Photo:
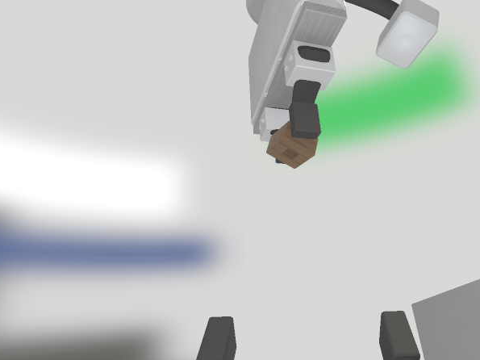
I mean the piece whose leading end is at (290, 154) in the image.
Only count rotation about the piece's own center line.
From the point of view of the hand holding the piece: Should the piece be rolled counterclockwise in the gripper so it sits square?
No

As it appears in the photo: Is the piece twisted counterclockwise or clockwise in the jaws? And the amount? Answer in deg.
15 degrees clockwise

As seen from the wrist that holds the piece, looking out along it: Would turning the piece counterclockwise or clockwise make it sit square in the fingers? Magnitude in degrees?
15 degrees clockwise
